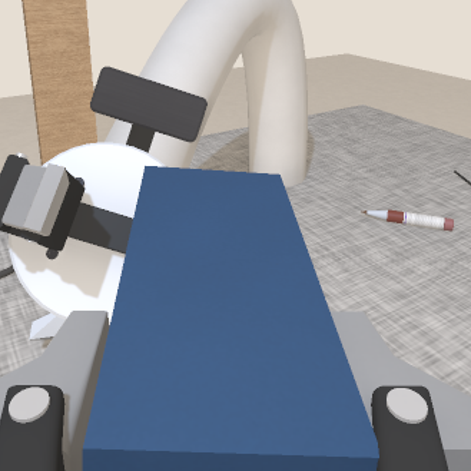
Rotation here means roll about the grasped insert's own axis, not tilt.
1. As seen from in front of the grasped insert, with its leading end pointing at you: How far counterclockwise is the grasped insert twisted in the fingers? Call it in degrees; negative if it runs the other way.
5
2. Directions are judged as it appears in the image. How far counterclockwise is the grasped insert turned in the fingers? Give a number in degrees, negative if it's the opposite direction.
-5
